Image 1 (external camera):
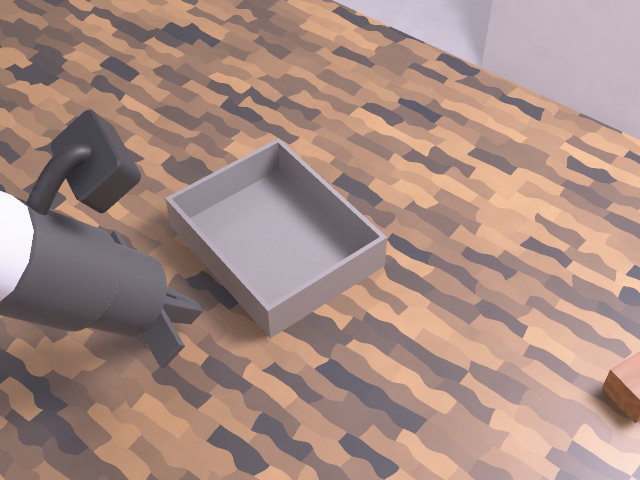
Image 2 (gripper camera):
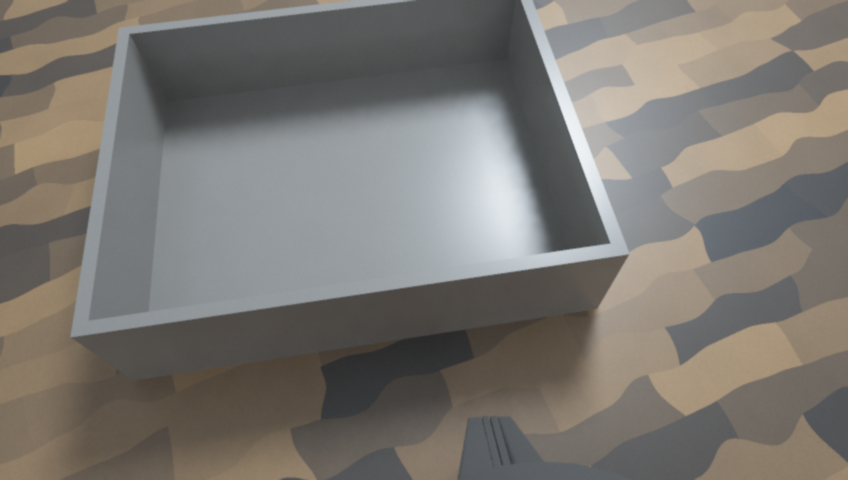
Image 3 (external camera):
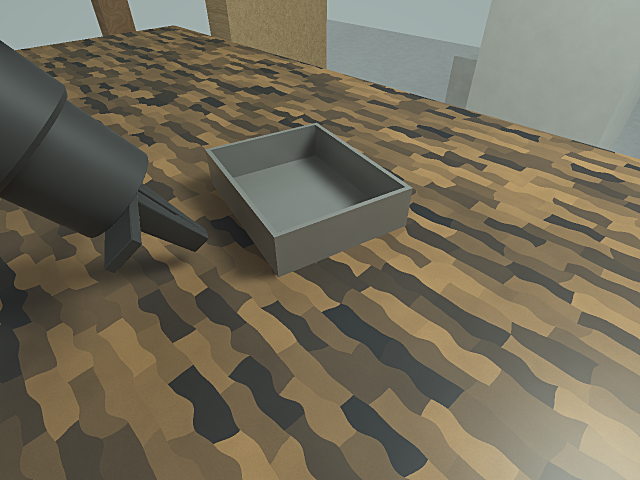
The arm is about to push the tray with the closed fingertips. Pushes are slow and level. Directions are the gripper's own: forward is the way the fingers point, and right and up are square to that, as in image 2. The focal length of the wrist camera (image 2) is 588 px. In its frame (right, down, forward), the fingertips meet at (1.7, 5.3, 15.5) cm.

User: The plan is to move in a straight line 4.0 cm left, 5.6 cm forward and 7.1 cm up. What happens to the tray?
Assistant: It slides along with almost no turn.

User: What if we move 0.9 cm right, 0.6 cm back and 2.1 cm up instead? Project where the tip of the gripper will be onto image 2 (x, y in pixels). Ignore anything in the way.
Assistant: (527, 375)
